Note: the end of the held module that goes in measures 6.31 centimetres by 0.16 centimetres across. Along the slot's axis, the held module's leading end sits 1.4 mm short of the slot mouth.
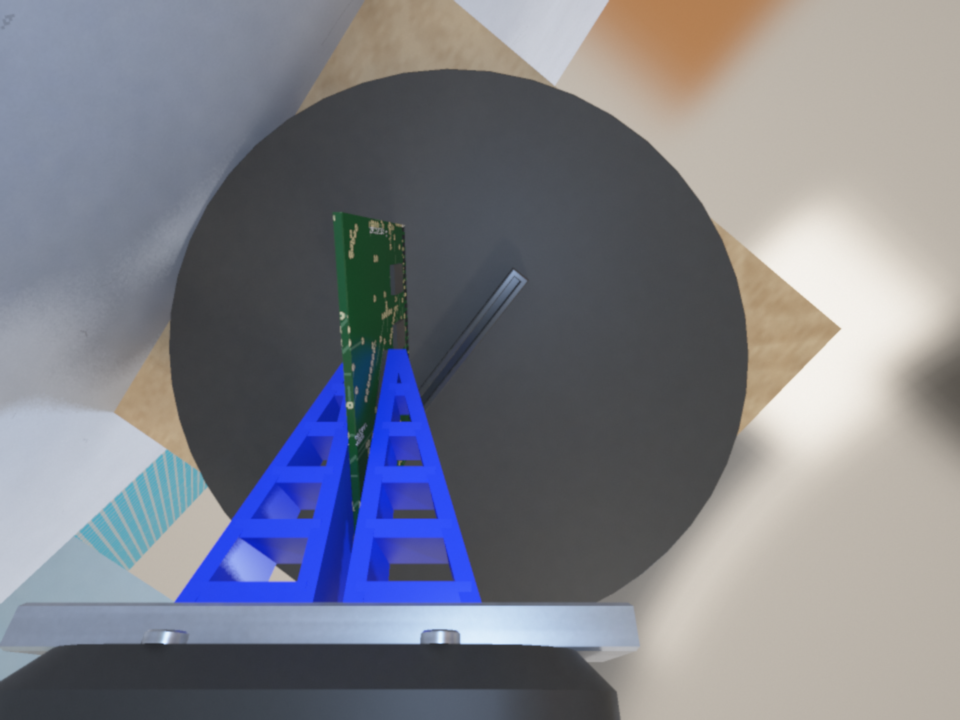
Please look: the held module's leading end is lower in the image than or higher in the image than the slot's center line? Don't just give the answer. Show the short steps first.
Leading end at (405, 341), slot at (448, 368)
Gap along the axis ≈ 1.4 mm
Pushed straight in, it lands at (406, 340)
Its miss has a component of 27.2 px toward the top of the picture
Scale that way ≈ 3.43 px/mm
Offset = 27.2 / 3.43 = 7.9 mm
Answer: Higher
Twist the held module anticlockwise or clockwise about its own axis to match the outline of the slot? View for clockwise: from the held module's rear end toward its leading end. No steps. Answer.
Clockwise
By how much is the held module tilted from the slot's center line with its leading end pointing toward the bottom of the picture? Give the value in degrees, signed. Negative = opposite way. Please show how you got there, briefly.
Leading end at (405, 341)
50 mm back along its center line: (354, 394)
If it were straight, that would be at (352, 391)
The difference has a component of 2.8 px toward the bottom of the picture
At about 5.3 px/mm, that's 2.8 / 5.3 = 0.5 mm
Its rear end leans asin(0.5 / 50) = 1° that way, so its leading end points toward the top of the picture
Answer: -1
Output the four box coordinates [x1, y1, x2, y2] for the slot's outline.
[383, 278, 519, 449]
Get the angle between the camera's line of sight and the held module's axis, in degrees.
16°
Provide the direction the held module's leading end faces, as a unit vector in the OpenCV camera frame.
[0.05, -0.23, 0.97]
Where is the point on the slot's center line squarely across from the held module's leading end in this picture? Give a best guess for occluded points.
(447, 369)
